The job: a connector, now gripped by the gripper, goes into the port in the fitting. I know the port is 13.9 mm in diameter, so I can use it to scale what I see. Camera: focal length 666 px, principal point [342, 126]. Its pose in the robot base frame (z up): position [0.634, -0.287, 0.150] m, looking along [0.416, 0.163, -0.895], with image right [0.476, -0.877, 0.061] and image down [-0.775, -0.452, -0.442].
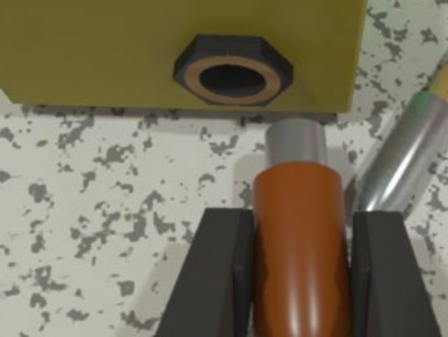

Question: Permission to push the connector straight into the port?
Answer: No. Swing the connector's tail end 3 degrees to the left and 7 degrees further from the camera, pivoting on its tip. Shift the connector 13.7 mm to the left and 9.3 mm nearer to the camera. Then slide it straight in.

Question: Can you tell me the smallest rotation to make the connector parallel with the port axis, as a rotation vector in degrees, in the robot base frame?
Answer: [3, -6, -4]

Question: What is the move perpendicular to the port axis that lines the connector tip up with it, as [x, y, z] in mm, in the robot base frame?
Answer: [-6.2, 11.4, 10.3]

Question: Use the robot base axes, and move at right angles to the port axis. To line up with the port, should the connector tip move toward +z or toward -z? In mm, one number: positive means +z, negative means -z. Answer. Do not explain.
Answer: +10.3

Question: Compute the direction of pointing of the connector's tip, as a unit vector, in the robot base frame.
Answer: [0.84, 0.53, -0.12]

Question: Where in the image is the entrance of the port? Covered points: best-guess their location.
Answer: [232, 81]

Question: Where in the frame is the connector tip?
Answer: [295, 127]

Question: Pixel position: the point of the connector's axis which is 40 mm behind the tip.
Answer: [302, 308]

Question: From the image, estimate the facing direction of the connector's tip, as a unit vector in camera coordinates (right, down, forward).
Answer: [-0.07, -0.84, 0.54]

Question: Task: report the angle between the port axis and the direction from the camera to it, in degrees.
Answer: 60 degrees

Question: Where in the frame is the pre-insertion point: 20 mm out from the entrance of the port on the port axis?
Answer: [225, 170]

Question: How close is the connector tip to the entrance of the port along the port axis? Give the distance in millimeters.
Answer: 5.3 mm

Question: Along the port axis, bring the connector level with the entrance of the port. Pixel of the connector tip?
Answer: [295, 106]

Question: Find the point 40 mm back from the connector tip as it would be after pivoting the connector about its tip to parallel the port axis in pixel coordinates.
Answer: [288, 314]
